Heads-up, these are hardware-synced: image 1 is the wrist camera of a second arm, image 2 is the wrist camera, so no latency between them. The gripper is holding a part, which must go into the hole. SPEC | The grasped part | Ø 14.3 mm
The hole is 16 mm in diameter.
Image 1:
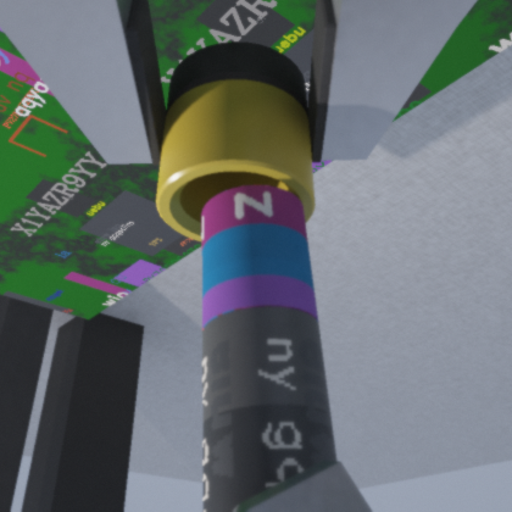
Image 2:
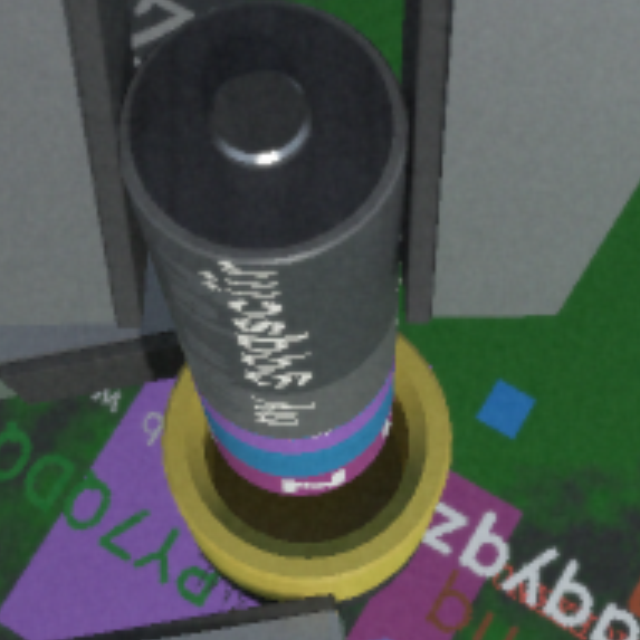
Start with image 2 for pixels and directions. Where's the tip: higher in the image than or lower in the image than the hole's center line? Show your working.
Tip at [299, 405], hole at [305, 436]
Gap along the axis ≈ 0.5 mm
Pushed straight in, it lands at [299, 407]
Its miss has a component of 29.8 px toward the top of the picture
Scale that way ≈ 12.69 px/mm
Offset = 29.8 / 12.69 = 2.3 mm
Answer: Higher
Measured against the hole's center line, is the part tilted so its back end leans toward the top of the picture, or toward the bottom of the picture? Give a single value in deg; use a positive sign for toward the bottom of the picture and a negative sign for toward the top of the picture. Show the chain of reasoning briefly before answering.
Tip at [299, 405]
50 mm back along its center line: [260, 124]
If it were straight, that would be at [286, 172]
The difference has a component of 48.8 px toward the top of the picture
At about 19.29 px/mm, that's 48.8 / 19.29 = 2.5 mm
Its back end leans asin(2.5 / 50) = 3° that way, so its tip points toward the bottom of the picture
Answer: -3
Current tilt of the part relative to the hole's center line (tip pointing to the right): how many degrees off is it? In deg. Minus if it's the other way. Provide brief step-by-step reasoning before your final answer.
Tip at [299, 405]
50 mm back along its center line: [260, 124]
If it were straight, that would be at [286, 172]
The difference has a component of 25.5 px to the left
At about 20.73 px/mm, that's 25.5 / 20.73 = 1.2 mm
Its back end leans asin(1.2 / 50) = 1° that way, so its tip points to the right
Answer: 1
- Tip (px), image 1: [252, 212]
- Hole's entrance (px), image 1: [235, 209]
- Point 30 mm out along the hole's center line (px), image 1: [232, 442]
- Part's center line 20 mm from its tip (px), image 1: [262, 354]
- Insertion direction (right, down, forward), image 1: [0.01, -0.79, 0.62]
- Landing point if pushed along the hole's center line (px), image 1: [252, 209]
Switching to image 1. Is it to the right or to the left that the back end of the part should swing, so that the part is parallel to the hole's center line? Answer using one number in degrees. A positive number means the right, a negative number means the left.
-3
